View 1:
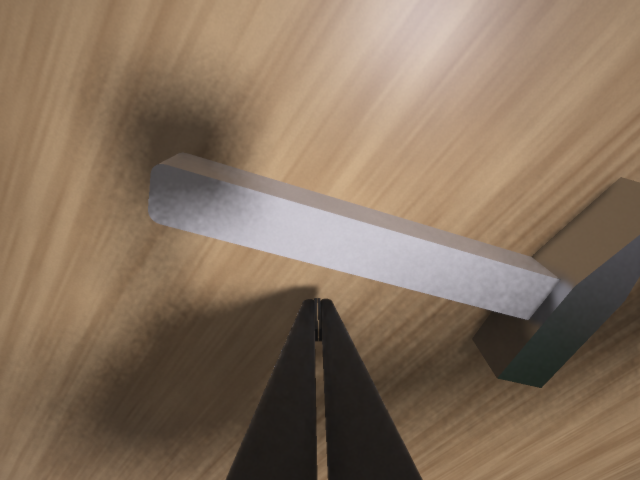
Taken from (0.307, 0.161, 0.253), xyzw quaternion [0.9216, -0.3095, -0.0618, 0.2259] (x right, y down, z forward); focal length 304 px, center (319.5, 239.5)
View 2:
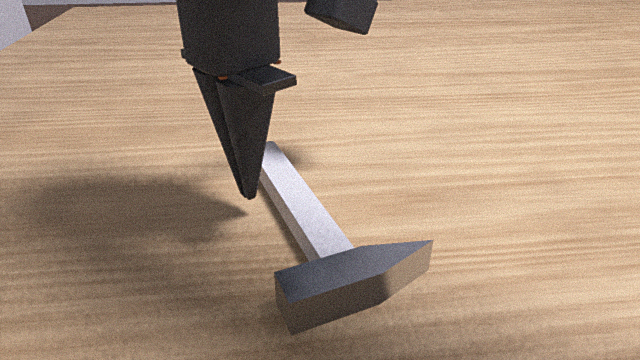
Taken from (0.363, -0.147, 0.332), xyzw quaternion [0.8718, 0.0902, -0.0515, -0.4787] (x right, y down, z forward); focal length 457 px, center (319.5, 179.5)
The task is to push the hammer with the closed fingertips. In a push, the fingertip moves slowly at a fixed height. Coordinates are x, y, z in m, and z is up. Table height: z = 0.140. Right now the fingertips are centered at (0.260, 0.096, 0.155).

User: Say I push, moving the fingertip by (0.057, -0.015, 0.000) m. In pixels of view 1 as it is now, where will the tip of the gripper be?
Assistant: (460, 255)

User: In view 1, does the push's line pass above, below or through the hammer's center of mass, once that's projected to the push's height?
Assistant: Above it

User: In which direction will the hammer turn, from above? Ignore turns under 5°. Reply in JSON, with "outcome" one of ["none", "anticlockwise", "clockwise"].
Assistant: {"outcome": "clockwise"}

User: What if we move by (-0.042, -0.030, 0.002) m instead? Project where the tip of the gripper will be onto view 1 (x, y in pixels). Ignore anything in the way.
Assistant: (285, 389)

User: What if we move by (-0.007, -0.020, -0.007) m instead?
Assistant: (331, 329)

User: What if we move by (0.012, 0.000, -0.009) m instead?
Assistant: (340, 275)
